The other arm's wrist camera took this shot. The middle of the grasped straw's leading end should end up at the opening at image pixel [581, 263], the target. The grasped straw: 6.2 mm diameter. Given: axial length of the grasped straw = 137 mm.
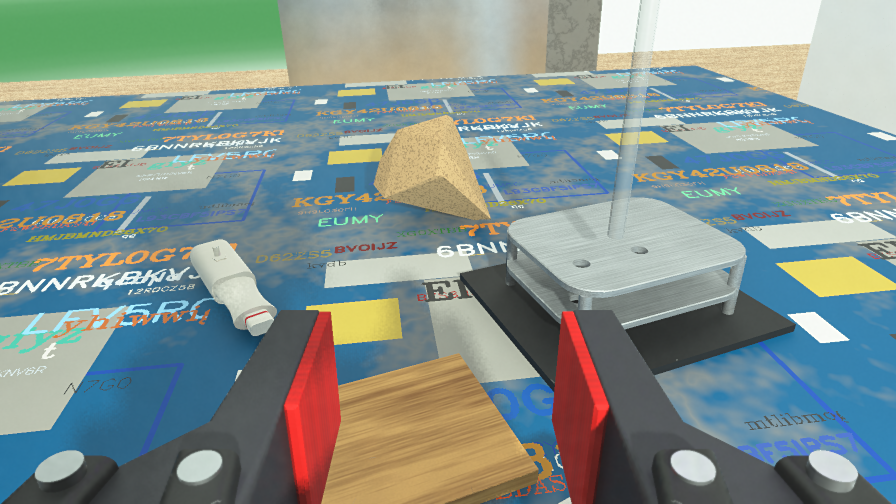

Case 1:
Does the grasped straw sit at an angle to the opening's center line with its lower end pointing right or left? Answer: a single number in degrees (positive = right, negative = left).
-1
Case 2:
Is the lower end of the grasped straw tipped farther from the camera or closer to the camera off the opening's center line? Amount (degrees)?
closer, 1 degree
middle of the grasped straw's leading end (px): [615, 235]
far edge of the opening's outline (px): [582, 259]
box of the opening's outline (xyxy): [572, 259, 590, 267]
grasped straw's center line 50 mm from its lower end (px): [634, 105]
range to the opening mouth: 23.7 cm
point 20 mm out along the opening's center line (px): [585, 217]
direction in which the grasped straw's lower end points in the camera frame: [0.00, 0.89, 0.45]
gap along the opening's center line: 12.1 mm
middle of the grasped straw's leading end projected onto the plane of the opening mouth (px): [612, 263]
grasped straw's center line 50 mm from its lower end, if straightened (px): [631, 105]
